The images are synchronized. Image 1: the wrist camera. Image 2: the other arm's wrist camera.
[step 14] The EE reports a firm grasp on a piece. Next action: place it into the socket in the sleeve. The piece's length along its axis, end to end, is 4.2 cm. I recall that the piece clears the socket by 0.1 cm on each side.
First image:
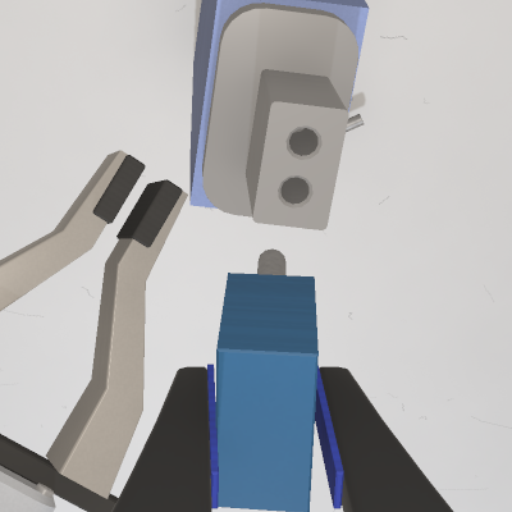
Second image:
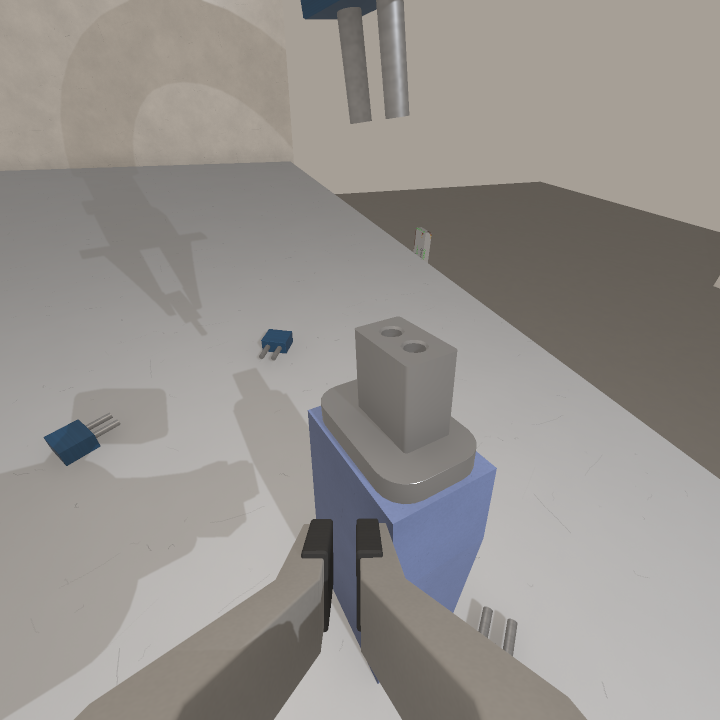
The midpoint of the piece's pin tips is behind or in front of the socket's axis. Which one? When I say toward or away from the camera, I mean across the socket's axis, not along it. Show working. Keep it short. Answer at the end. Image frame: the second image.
The second image: leading end at x=378, y=120, socket at x=402, y=338
The first image: leading end at x=271, y=292, socket at x=299, y=167
Let g be the gap along the axis, d the offset away from the second image's camera, and s the offset to the right in the second image
s ≈ -6.2 mm
In the second image it looks 45.3 mm out along the axis: 0.9 g + 0.44 d + 0.01 s = 45.3
In the first image it looks -11.5 mm across the axis (right is positive): 0.87 d + 0.49 s = -11.5
Solving: g = 55.2 mm, d = -9.7 mm
=> In front

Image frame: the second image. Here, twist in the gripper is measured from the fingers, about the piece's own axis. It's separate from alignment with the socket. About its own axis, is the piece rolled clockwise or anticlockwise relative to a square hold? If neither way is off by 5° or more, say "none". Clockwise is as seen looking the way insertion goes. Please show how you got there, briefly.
Across its leading end, its midline runs from x=369, y=121 to x=386, y=118
Square in the fingers, that would run from x=369, y=121 to x=386, y=118
So it's rolled about 0°
=> none

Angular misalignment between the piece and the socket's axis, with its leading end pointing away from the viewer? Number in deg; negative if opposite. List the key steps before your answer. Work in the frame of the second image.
Leading end at x=378, y=120
10 mm back along its center line: x=372, y=59
If it were straight, that would be at x=377, y=59
The difference has a component of 0.6 px toward the viewer
At about 1.02 px/mm, that's 0.6 / 1.02 = 0.6 mm
Its tail end leans asin(0.6 / 10) = 3° that way, so its leading end points away from the viewer
=> 3

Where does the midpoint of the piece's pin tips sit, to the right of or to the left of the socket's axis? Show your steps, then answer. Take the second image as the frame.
Leading end at x=378, y=120, socket at x=402, y=338
Gap along the axis ≈ 55.4 mm
Pushed straight in, it lands at x=381, y=353
Its miss has a component of 21.4 px to the left
Scale that way ≈ 3.45 px/mm
Offset = 21.4 / 3.45 = 6.2 mm
=> Left

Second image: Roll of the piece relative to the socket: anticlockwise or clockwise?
Anticlockwise
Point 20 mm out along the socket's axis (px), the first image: x=310, y=199
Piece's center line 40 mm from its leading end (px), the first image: x=264, y=427
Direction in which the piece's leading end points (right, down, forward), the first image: [0.10, -0.35, 0.93]
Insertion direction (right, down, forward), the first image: [0.00, -0.37, 0.93]
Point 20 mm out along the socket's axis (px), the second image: x=403, y=273
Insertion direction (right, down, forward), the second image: [0.04, 0.87, 0.49]
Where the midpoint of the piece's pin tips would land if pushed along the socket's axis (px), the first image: x=251, y=181

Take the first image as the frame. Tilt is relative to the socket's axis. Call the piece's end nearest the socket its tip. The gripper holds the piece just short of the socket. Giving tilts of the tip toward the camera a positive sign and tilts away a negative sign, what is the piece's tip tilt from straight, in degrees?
-2°
